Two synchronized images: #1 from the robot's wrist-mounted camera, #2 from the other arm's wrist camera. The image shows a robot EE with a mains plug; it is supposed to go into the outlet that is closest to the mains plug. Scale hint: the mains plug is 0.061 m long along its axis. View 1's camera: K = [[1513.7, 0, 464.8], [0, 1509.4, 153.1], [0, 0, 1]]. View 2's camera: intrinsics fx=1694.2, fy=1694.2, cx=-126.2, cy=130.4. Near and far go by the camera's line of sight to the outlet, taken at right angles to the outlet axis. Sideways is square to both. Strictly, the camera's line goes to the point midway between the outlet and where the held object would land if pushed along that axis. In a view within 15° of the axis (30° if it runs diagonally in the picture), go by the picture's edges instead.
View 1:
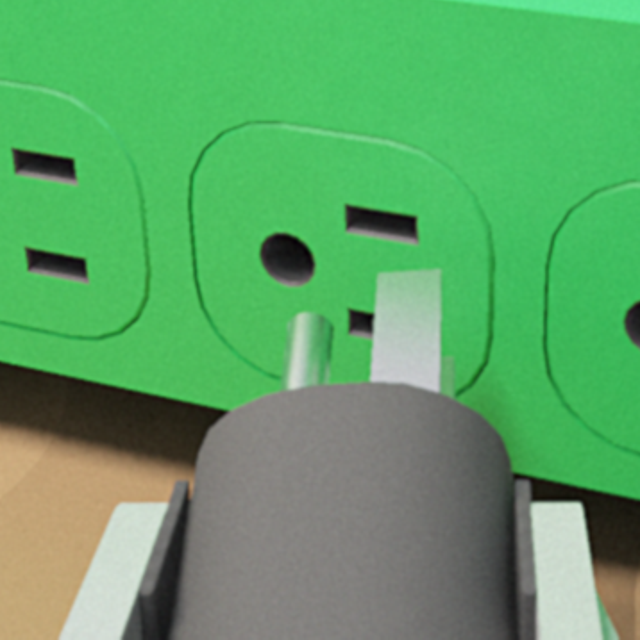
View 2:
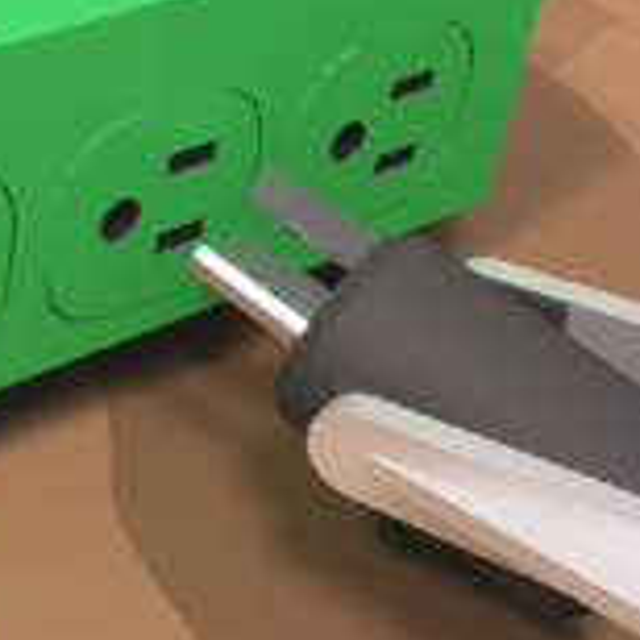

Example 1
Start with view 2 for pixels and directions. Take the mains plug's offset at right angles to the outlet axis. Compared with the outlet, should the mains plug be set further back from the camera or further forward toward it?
Further forward
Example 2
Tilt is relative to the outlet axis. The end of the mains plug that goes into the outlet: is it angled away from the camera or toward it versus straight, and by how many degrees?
Toward the camera, 24°
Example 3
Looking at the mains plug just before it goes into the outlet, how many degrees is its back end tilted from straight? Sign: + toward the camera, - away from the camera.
-24°
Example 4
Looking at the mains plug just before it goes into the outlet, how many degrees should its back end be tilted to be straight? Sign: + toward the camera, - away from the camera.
+24°
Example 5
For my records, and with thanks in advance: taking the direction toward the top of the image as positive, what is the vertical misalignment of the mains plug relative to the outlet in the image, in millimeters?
+3.0 mm
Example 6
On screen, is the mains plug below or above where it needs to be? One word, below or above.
above
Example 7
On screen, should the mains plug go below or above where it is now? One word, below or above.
below
